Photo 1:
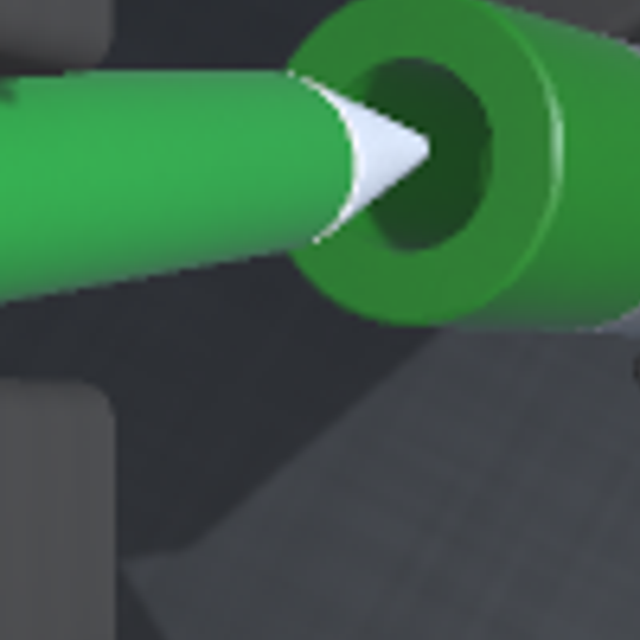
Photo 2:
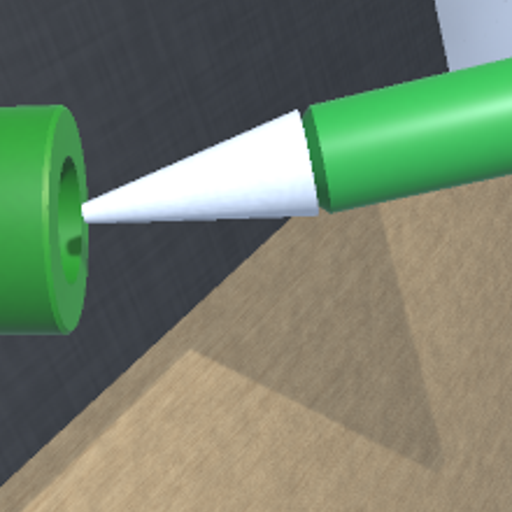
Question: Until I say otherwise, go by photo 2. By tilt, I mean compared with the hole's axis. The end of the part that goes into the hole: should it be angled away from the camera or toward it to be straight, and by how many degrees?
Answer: Toward the camera, 2.7°
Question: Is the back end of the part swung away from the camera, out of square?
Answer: No
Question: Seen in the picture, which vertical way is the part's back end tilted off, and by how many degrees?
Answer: Up, 11.5°
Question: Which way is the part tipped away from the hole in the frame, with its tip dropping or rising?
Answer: dropping
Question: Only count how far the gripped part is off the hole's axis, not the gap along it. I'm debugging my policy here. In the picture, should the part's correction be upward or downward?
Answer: Downward
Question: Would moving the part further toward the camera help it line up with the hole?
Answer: No
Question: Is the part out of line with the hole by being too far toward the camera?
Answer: Yes
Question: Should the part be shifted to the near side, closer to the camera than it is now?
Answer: No
